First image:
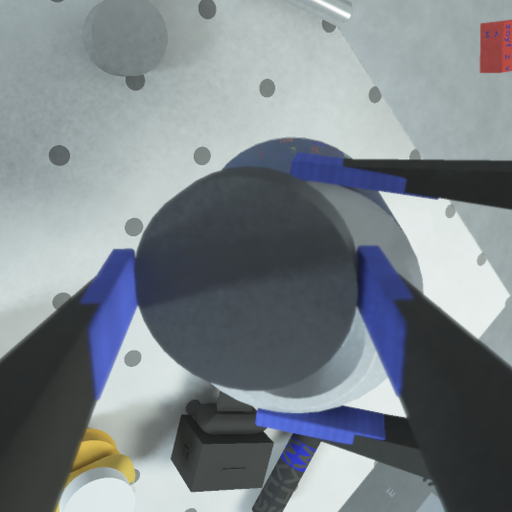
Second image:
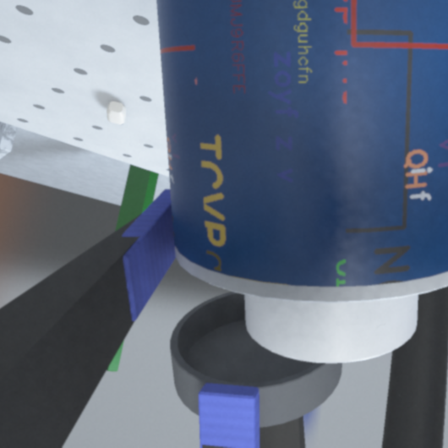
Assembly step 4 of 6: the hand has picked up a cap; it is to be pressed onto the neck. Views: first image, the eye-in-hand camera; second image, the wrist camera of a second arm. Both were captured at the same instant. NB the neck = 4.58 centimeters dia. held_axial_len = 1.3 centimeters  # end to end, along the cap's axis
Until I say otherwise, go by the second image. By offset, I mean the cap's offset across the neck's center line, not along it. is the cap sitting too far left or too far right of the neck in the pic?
too far left
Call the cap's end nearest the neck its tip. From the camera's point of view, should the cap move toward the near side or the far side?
Toward the near side.
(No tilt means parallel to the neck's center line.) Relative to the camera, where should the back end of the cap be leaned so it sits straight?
Toward the camera
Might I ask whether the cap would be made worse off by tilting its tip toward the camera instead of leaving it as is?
Yes
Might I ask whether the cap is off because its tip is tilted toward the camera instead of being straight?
Yes
